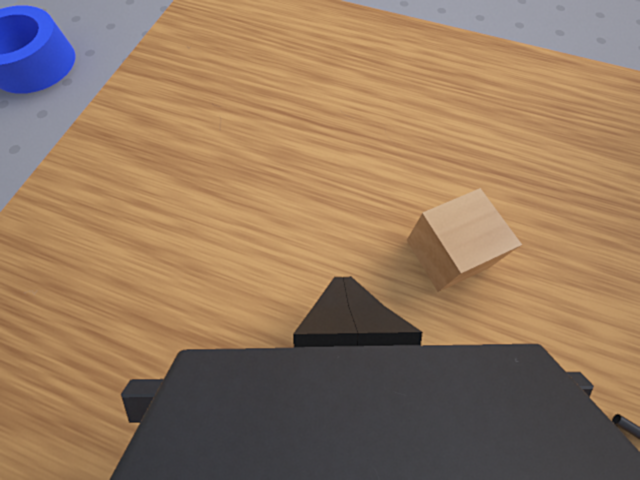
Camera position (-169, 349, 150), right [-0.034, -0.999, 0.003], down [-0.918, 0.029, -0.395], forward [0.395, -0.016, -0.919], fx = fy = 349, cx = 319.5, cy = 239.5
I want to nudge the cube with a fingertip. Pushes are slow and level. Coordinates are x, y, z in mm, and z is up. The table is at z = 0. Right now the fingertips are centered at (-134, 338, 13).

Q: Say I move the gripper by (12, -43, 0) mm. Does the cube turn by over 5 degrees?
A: Yes

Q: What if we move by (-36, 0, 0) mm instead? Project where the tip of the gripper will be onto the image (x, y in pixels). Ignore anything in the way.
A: (348, 391)
